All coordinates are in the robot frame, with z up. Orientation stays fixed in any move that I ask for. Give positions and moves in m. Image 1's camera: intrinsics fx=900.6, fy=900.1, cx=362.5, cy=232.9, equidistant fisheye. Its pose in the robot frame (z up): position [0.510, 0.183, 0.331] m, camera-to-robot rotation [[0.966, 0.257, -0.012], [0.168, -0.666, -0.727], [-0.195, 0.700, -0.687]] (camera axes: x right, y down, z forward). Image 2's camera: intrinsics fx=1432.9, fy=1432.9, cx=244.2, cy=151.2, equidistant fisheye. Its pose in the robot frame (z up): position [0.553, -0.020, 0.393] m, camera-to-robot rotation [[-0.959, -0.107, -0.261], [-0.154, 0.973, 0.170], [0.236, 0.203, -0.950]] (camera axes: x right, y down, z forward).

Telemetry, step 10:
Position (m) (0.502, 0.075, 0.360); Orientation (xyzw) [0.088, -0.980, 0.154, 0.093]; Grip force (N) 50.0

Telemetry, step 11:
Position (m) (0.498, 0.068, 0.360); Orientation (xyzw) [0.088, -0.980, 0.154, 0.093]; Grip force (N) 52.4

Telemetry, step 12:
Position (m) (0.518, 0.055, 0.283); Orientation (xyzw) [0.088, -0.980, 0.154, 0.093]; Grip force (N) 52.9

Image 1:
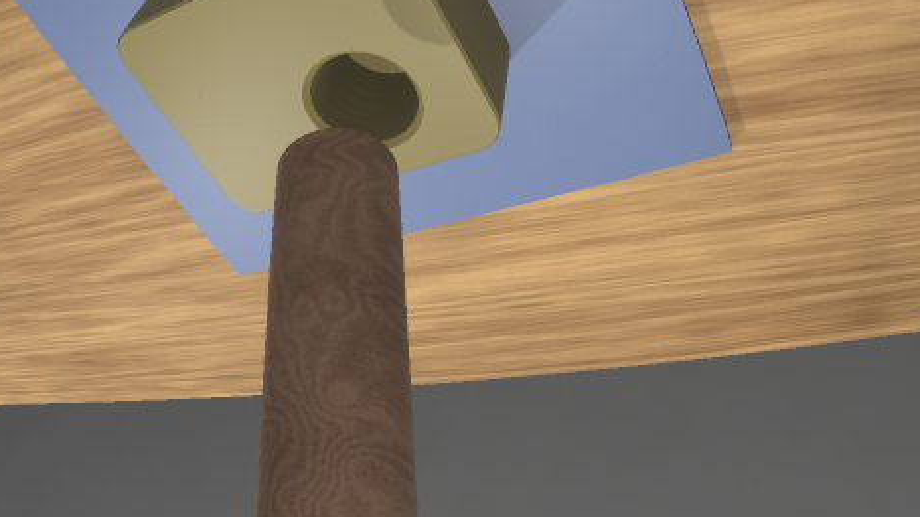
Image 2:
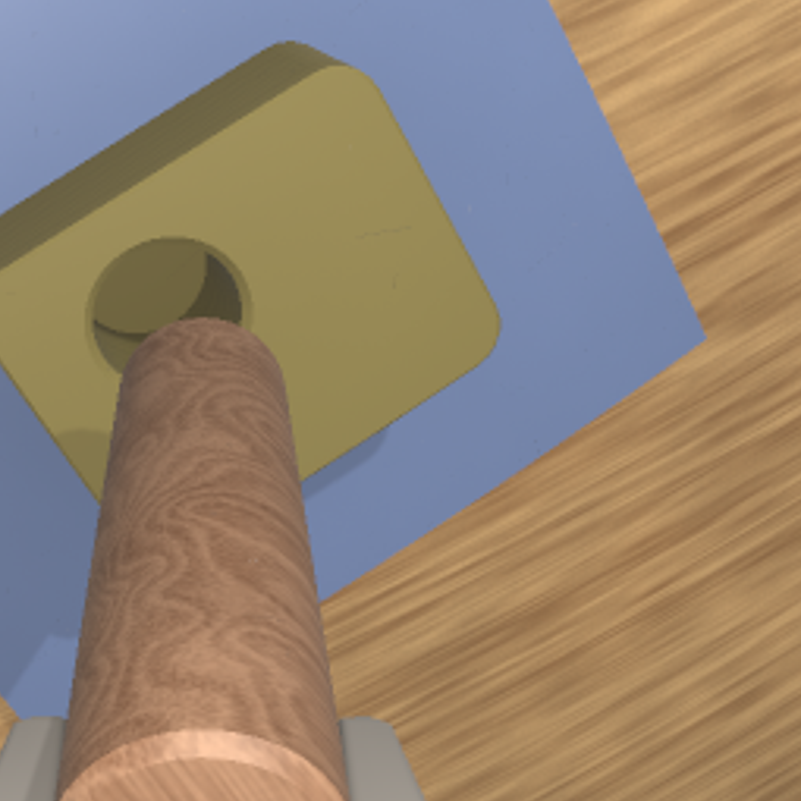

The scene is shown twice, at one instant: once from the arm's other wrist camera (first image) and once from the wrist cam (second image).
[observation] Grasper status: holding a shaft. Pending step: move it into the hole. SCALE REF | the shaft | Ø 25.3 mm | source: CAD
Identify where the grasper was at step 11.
(0.498, 0.068, 0.360)
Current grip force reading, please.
52.9 N
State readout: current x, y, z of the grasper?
(0.518, 0.055, 0.283)
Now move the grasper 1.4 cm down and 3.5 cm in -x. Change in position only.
(-0.035, 0.000, -0.014)
